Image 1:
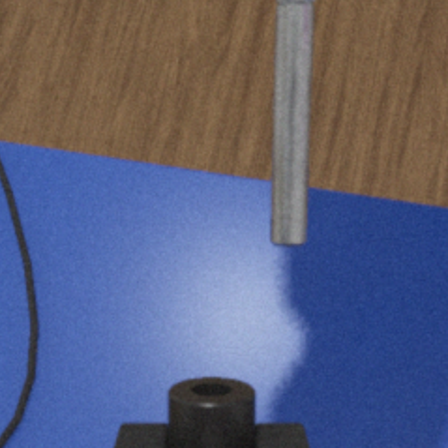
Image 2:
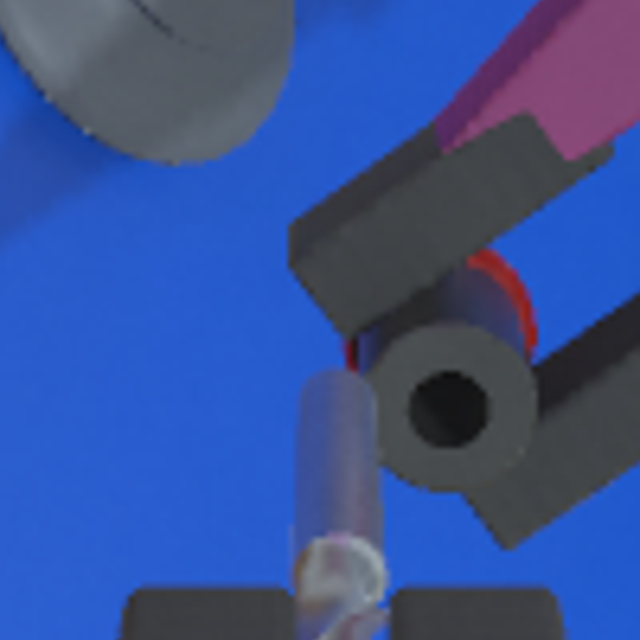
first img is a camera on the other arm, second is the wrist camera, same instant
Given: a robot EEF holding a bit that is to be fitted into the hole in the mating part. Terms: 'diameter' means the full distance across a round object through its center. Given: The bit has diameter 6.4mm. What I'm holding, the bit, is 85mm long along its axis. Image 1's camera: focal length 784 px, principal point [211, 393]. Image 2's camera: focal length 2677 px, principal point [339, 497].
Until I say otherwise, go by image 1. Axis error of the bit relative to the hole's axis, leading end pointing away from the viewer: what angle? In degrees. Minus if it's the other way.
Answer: 0

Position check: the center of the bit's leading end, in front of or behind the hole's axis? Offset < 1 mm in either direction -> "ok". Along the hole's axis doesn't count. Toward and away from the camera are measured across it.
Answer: behind

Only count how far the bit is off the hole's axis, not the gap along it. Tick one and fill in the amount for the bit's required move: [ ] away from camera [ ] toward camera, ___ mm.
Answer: Toward camera, 3.4 mm
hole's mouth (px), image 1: [211, 389]
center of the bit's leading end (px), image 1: [287, 244]
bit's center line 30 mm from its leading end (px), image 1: [293, 59]
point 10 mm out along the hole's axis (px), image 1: [211, 336]
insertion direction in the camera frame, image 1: [0.00, 0.95, 0.32]
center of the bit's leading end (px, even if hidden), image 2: [336, 403]
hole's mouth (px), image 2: [448, 410]
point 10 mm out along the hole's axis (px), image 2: [453, 446]
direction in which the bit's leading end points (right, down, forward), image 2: [0.00, -0.34, 0.94]
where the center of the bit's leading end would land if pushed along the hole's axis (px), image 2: [336, 312]
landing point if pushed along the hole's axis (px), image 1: [283, 384]
